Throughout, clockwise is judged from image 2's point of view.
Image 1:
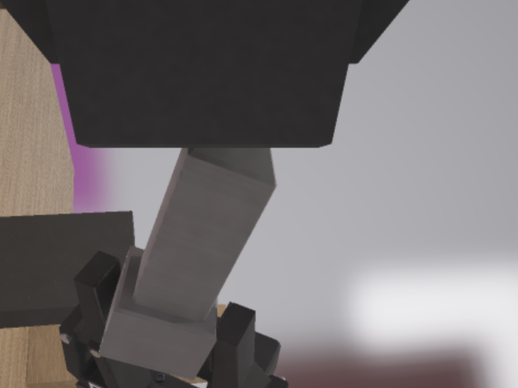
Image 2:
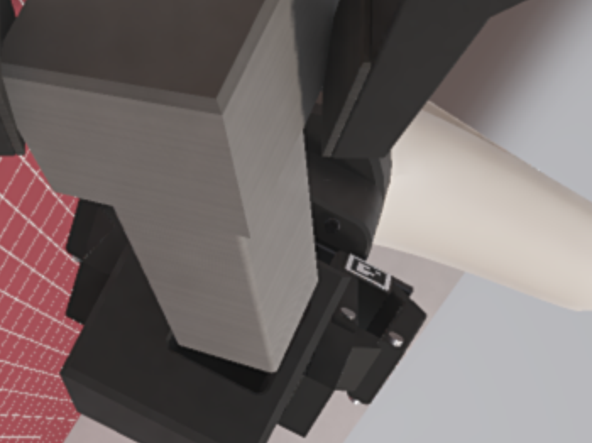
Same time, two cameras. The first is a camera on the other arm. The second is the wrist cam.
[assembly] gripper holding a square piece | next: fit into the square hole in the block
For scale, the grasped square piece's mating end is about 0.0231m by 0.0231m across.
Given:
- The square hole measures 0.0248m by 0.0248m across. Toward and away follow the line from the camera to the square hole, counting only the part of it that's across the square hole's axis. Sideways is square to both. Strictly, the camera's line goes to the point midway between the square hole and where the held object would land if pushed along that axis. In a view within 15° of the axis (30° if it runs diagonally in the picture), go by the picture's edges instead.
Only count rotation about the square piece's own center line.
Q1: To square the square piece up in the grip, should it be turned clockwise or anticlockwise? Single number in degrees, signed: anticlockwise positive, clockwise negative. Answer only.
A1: 25
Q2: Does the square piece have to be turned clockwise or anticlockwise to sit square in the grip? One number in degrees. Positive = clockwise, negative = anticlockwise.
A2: -25
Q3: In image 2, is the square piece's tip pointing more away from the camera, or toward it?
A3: Away
